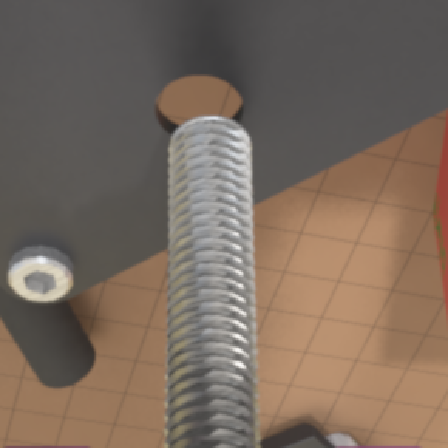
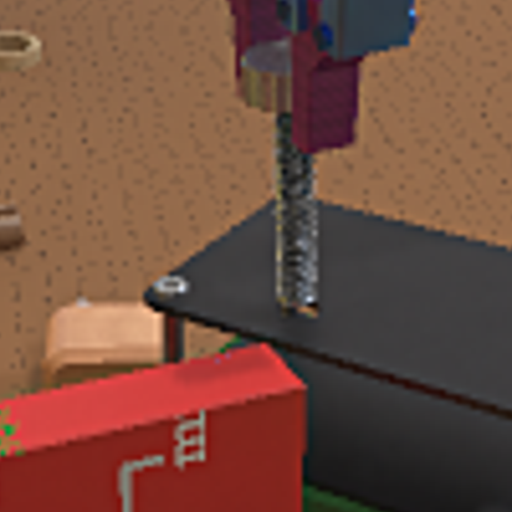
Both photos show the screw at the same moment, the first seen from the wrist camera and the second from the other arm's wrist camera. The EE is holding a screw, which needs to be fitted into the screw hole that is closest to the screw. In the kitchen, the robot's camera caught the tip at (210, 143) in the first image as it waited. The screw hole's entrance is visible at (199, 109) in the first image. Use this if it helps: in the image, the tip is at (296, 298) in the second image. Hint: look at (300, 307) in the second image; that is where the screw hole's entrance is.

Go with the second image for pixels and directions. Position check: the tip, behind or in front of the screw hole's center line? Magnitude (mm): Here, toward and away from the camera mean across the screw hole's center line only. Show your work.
The second image: tip at (296, 298), screw hole at (300, 307)
The first image: tip at (210, 143), screw hole at (199, 109)
Let g be the gap along the axis, d the offset away from the second image's camera, and s the offset to the right in the second image
s ≈ -0.9 mm
In the second image it looks 2.0 mm out along the axis: 0.88 g + 0.48 d = 2.0
In the first image it looks 1.1 mm across the axis (right is positive): -0.9 d + 0.43 s = 1.1
Solving: g = 3.2 mm, d = -1.7 mm
So: In front, 1.7 mm

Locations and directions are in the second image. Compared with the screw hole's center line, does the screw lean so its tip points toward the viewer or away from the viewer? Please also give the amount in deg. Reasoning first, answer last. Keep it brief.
If it were straight, the screw would be seen about 62° from end-on
It's seen about 61° from end-on
Its rear end leans 62 - 61 = 1° toward the viewer, so its tip points away from the viewer
So: Away, 1 deg
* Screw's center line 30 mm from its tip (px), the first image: (211, 393)
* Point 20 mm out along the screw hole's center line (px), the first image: (199, 259)
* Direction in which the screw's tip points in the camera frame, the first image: [0.00, -0.78, 0.63]
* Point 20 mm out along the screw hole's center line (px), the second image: (302, 220)
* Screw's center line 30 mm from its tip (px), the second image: (294, 163)
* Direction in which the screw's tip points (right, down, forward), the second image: [0.06, 0.84, 0.54]
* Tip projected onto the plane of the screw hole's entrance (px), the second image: (295, 311)
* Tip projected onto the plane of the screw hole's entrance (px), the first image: (210, 121)
